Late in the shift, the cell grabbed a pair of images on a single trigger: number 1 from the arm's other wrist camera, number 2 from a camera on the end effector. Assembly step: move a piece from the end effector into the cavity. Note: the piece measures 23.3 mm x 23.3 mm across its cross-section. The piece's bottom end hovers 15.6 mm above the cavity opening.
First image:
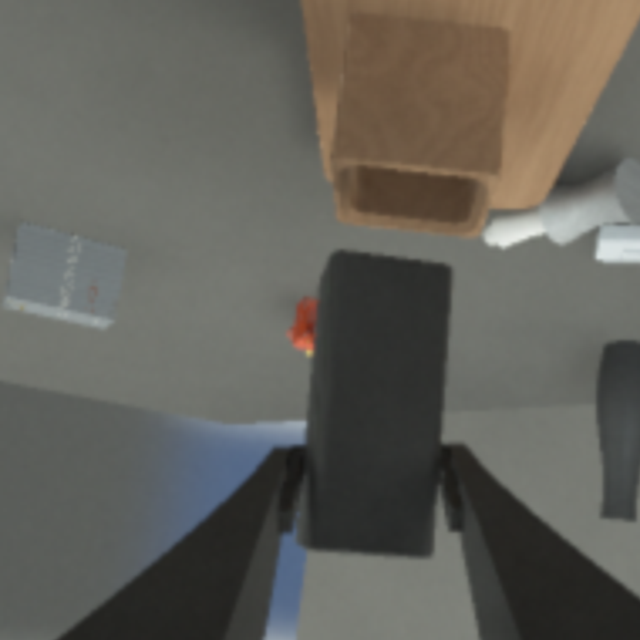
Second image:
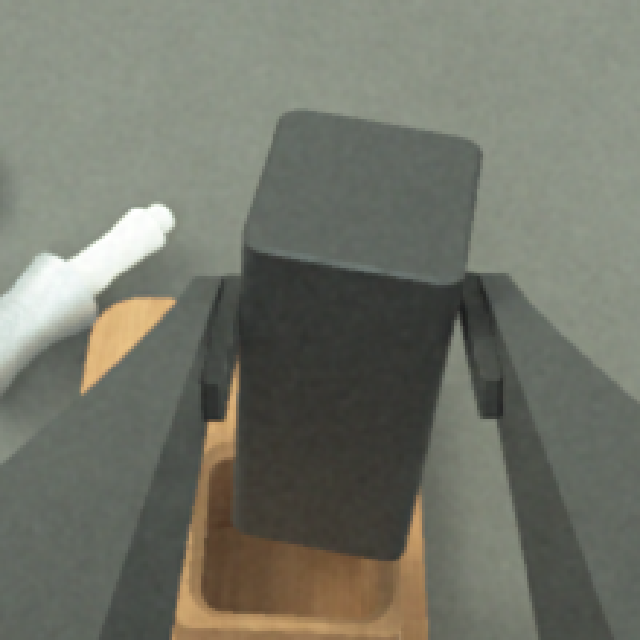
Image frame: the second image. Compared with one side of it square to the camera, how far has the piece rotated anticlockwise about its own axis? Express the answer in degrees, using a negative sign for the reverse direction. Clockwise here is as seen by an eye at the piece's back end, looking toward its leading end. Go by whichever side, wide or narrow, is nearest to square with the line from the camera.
-4

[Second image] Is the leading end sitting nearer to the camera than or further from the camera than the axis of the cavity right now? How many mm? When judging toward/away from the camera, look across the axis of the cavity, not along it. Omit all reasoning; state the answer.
nearer, 0.4 mm
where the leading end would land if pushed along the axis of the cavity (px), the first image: [392, 198]
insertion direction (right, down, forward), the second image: [-0.12, 0.70, 0.71]

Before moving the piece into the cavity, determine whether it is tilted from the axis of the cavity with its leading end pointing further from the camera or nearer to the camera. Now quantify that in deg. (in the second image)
nearer, 1°

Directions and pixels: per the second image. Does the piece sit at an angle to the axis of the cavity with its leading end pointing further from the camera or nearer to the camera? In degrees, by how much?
nearer, 1°
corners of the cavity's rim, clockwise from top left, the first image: [346, 167], [482, 182], [466, 232], [350, 219]
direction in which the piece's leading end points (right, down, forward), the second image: [-0.09, 0.72, 0.69]
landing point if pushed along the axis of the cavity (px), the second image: [318, 535]
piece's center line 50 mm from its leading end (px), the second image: [364, 213]
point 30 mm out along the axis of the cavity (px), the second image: [313, 406]

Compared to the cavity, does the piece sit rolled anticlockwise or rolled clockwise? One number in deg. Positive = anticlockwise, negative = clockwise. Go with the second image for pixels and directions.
-10

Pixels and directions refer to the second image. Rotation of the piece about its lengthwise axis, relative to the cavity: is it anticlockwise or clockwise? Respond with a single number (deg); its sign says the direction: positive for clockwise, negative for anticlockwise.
10
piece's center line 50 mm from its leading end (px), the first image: [362, 530]

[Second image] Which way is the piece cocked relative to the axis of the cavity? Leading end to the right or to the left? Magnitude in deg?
right, 2°

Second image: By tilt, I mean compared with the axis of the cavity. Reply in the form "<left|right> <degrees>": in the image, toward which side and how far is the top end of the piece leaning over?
left 2
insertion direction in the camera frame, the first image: [0.11, -0.98, 0.16]
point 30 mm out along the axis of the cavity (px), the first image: [394, 348]

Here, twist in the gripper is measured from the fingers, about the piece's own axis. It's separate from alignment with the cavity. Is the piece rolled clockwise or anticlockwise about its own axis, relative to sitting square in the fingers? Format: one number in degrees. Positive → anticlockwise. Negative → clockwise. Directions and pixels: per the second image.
-10
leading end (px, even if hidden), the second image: [330, 476]
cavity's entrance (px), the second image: [293, 528]
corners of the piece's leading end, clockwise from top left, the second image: [267, 396], [422, 425], [400, 563], [230, 531]
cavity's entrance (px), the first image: [410, 202]
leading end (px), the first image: [383, 273]

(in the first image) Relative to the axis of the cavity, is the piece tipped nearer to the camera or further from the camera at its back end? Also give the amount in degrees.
further, 1°
